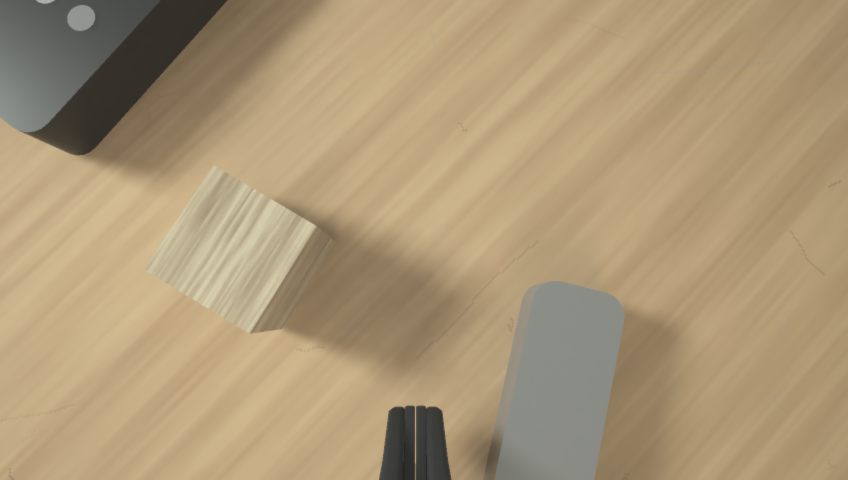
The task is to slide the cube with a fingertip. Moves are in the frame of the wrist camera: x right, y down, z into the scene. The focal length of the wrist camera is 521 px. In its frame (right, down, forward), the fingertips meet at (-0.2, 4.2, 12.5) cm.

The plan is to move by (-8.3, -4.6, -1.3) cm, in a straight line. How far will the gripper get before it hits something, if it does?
About 3.9 cm
